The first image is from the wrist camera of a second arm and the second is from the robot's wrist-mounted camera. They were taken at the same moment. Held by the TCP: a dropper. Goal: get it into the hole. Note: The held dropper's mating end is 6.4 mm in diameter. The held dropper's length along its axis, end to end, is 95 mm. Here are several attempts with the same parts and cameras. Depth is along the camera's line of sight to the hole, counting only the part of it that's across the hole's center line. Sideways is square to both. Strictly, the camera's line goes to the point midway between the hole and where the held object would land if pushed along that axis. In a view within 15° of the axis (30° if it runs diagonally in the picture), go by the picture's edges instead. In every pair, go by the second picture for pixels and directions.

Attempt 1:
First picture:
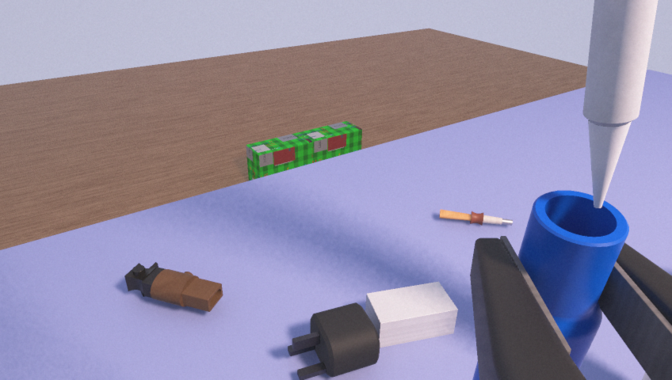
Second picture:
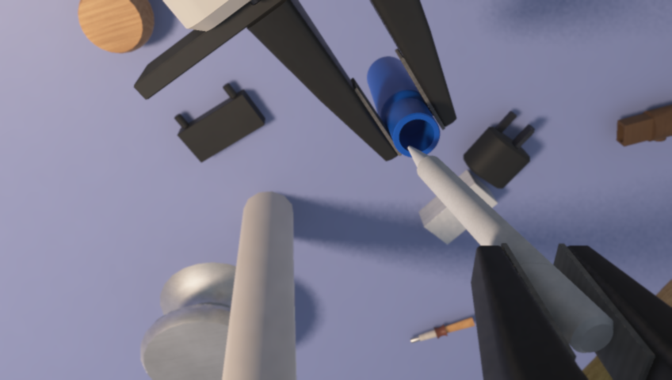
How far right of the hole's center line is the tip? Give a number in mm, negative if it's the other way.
-3.7

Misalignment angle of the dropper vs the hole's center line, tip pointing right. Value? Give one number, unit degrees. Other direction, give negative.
-10

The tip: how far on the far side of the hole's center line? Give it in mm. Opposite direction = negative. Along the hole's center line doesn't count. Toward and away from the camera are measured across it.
2.6
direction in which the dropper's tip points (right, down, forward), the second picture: [-0.20, -0.42, 0.89]

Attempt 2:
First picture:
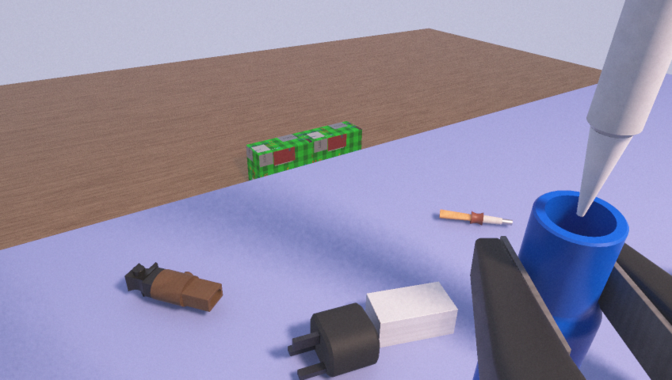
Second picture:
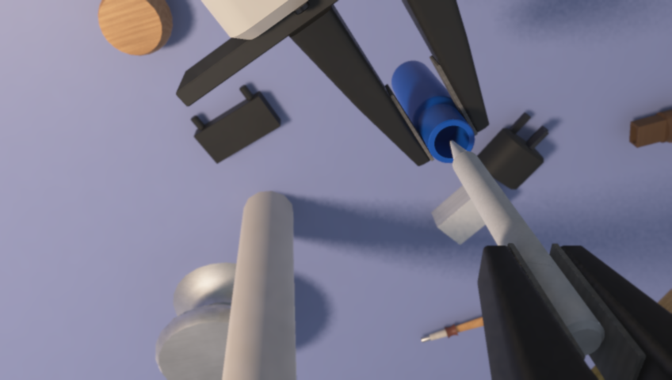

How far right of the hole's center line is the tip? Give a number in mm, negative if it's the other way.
0.0

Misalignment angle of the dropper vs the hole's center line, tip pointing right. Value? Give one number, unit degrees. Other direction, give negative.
0

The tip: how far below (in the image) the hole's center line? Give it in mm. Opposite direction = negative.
0.0

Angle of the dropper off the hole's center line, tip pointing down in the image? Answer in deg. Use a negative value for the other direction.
0
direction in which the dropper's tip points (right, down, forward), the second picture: [-0.02, -0.44, 0.90]

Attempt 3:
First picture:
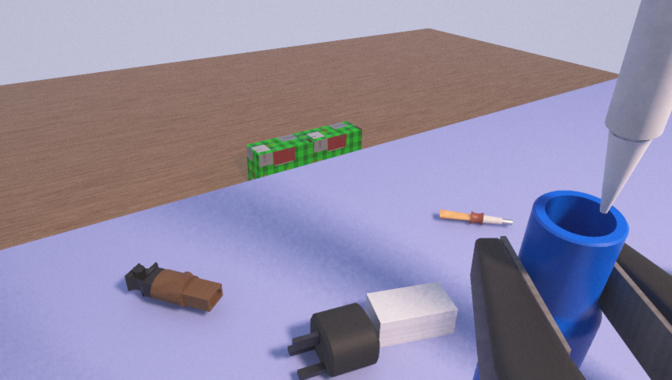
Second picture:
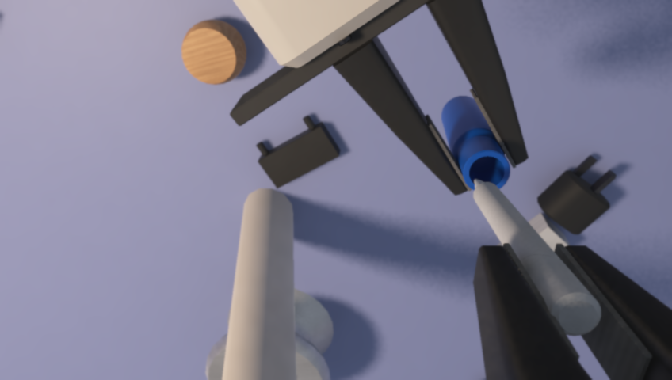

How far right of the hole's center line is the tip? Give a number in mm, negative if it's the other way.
-4.4

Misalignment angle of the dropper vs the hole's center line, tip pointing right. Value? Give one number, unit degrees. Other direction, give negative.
-5

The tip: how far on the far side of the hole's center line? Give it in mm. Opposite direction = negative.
1.4

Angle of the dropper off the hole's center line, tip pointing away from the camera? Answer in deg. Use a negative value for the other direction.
5
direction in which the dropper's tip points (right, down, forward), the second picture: [0.10, -0.26, 0.96]
